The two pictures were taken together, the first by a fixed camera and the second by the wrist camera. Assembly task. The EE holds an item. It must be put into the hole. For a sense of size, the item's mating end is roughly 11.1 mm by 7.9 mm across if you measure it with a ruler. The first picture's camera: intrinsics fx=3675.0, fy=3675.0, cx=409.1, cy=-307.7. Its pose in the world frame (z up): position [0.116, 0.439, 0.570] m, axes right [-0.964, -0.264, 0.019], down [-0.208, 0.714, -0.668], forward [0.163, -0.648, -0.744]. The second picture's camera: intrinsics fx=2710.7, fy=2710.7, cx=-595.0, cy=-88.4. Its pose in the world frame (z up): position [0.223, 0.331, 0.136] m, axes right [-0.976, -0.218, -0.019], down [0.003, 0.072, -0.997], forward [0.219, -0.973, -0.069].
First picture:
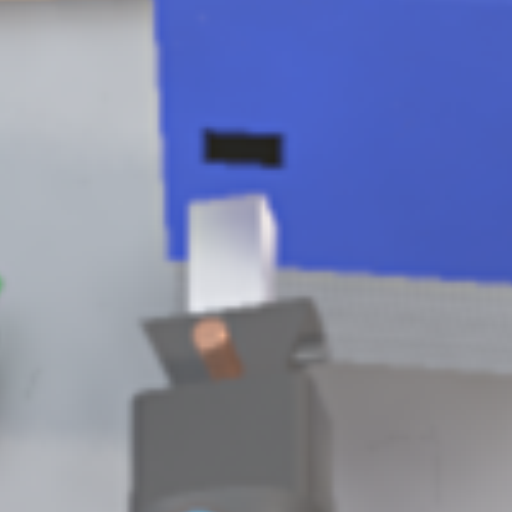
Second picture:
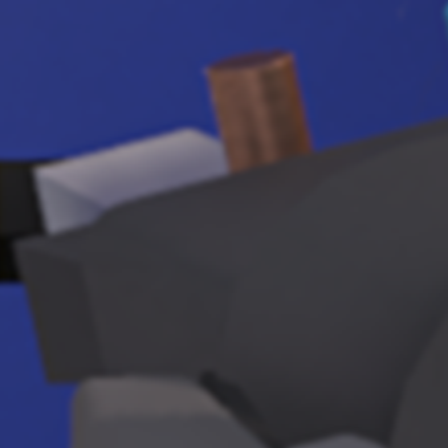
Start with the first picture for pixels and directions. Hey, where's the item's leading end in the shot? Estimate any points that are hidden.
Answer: (231, 211)
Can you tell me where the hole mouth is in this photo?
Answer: (242, 149)
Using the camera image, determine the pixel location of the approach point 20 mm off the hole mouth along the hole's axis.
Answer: (229, 257)
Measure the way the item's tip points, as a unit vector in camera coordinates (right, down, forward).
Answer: [-0.03, -0.75, 0.67]
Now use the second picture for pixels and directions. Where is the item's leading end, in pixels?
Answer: (122, 203)
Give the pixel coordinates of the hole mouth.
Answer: (77, 221)
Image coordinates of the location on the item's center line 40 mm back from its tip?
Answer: (377, 334)
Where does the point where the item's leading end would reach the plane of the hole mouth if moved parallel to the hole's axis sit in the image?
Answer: (76, 169)
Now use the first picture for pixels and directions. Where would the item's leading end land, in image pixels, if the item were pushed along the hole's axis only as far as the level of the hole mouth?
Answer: (241, 134)
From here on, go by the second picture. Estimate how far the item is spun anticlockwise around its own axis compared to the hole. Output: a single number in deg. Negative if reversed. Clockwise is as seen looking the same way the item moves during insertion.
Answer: 12.6
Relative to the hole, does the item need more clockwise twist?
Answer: Yes.
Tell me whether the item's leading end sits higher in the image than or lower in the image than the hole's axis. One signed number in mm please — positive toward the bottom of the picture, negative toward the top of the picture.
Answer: -3.9
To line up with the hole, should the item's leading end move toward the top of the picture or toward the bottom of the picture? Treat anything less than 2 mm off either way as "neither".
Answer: Down
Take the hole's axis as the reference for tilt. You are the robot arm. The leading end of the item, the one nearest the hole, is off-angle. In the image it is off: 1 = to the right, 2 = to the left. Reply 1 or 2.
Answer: 2
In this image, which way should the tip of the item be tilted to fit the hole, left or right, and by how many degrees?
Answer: Right, 6.1 degrees
